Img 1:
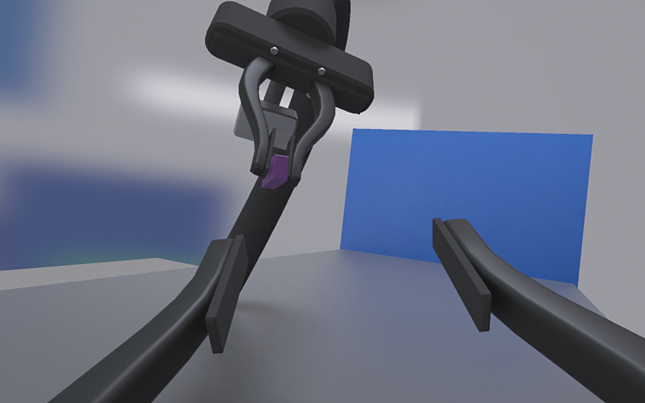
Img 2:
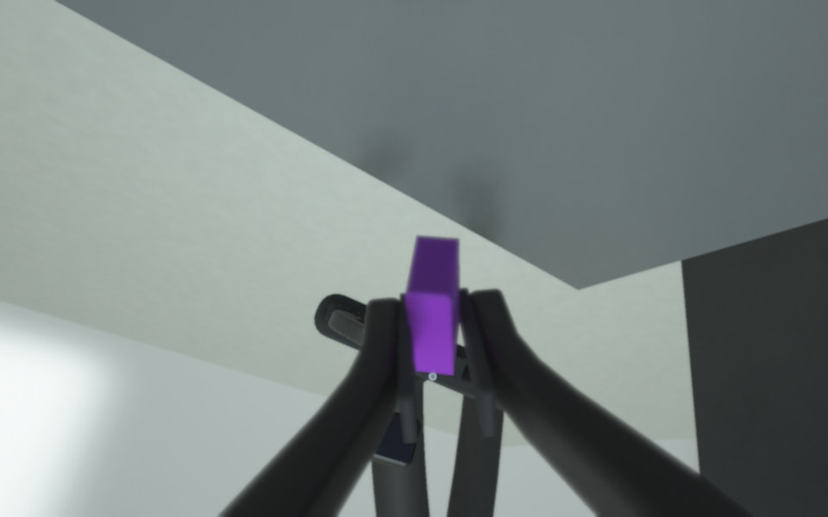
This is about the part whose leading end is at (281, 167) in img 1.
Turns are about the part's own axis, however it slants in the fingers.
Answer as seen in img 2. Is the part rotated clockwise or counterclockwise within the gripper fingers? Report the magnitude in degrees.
Clockwise, 12 deg
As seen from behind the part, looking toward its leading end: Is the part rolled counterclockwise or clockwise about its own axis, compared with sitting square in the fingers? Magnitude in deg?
Clockwise, 12 deg
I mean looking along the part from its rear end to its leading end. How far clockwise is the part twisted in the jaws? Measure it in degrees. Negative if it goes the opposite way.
12
